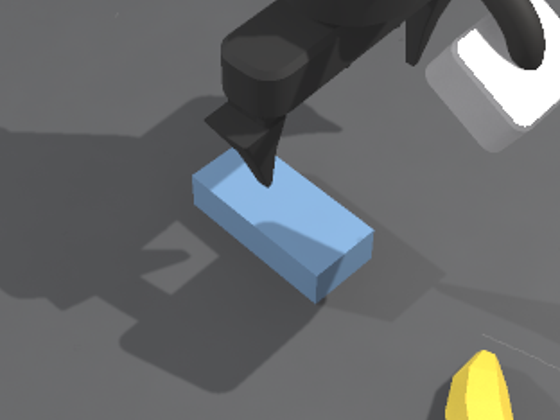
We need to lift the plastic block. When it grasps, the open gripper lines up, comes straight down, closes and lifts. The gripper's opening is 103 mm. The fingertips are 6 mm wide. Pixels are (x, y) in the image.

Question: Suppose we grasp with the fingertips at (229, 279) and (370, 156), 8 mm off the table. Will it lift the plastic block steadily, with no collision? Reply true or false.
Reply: true
